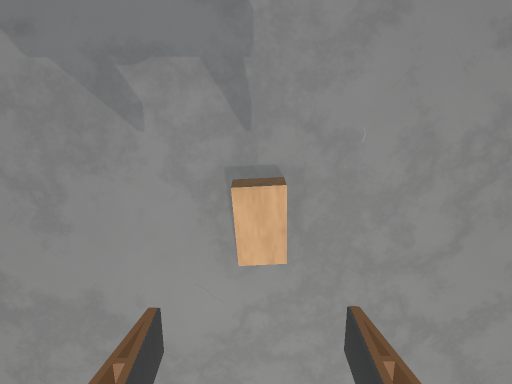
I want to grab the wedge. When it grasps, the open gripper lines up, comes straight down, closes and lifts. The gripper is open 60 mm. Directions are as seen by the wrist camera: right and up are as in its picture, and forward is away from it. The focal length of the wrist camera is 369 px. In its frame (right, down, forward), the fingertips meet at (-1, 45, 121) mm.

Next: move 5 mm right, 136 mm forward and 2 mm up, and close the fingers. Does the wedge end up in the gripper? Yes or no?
Yes
